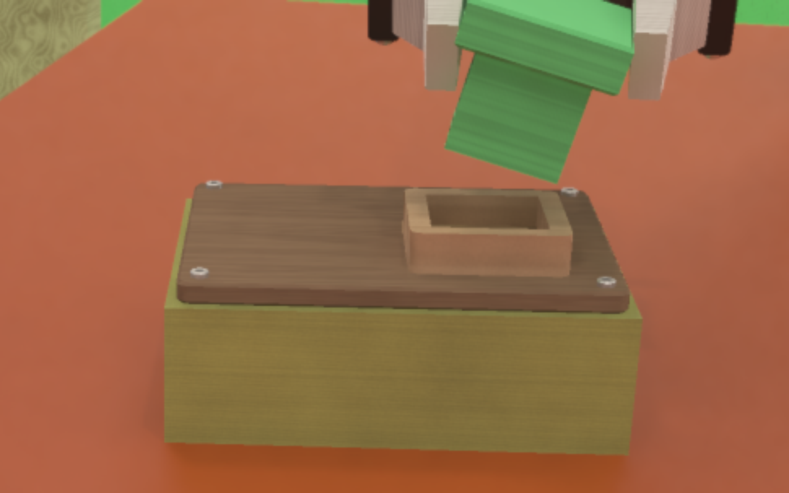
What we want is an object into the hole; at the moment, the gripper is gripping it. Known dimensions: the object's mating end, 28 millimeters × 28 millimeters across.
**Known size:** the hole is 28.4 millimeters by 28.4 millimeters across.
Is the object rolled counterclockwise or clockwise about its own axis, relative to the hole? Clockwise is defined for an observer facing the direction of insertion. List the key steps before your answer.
Across its leading end, its midline runs from (448,132) to (558,166)
Matched to the hole, that would run from (448,134) to (558,164)
So it's rolled about 7° clockwise
Answer: Clockwise
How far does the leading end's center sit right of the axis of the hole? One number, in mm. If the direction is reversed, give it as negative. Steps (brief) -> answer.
Leading end at (503,149), hole at (486,211)
Gap along the axis ≈ 16.1 mm
Pushed straight in, it lands at (499,213)
Its miss has a component of 13.1 px right
Scale that way ≈ 4.11 px/mm
Offset = 13.1 / 4.11 = 3.2 mm
Answer: 3.2
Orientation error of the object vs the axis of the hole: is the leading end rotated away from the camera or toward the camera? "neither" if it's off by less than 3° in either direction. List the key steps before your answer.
If it were straight, the object would be seen about 75° from end-on
It's seen about 73° from end-on
Its upper end leans 75 - 73 = 2° toward the camera, so its leading end points away from the camera
Answer: neither
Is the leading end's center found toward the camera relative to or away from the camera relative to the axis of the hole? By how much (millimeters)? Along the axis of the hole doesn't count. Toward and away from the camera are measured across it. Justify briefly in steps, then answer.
Leading end at (503,149), hole at (486,211)
Gap along the axis ≈ 16.1 mm
Pushed straight in, it lands at (499,213)
Its miss has a component of 1.7 px toward the camera
Scale that way ≈ 1.15 px/mm
Offset = 1.7 / 1.15 = 1.5 mm
Answer: Toward, 1.5 mm
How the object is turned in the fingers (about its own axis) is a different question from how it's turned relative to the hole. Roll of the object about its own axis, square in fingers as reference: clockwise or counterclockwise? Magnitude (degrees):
0°
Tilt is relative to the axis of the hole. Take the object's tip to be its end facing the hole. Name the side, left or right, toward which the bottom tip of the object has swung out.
left
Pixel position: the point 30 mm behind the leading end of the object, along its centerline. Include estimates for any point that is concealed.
(545,31)
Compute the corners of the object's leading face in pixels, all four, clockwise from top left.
(452,116), (560,150), (557,184), (443,148)
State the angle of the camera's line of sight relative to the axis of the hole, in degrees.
74°
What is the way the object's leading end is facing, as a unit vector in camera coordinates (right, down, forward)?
[-0.25, 0.85, 0.47]
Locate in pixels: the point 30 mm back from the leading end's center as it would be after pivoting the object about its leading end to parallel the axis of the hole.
(512,25)
